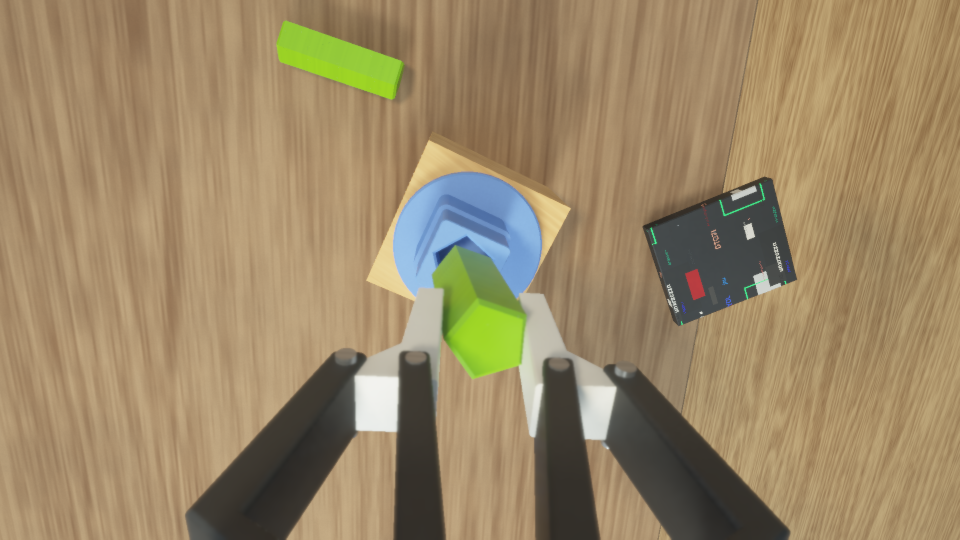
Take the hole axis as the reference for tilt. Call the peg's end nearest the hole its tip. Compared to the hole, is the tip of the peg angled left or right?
Left.

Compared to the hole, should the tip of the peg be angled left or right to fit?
Right.

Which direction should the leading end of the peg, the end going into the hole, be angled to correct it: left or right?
right

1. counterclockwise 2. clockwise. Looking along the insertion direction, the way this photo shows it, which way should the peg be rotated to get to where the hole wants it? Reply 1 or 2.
2

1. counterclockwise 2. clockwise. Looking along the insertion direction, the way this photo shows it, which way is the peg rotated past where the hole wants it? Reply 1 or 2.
1

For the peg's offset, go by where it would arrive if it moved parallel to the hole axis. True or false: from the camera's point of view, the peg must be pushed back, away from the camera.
True

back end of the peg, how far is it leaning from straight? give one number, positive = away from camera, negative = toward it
-2°

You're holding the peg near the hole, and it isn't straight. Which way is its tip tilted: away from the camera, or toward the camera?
away

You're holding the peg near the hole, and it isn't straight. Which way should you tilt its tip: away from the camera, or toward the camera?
toward
